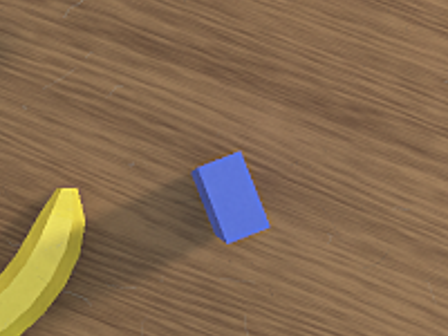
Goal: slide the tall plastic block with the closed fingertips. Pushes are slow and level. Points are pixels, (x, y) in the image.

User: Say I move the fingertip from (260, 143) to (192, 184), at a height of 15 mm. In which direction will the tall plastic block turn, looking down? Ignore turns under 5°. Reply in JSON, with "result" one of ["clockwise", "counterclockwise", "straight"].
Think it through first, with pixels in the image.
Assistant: In the image, it goes mostly left.
The center of mass is at (226, 197). Projected to the push's height, it's at (222, 196).
The push's line passes above the center of mass.
Pushing left, above the center of mass, turns it counterclockwise.
Answer: {"result": "counterclockwise"}
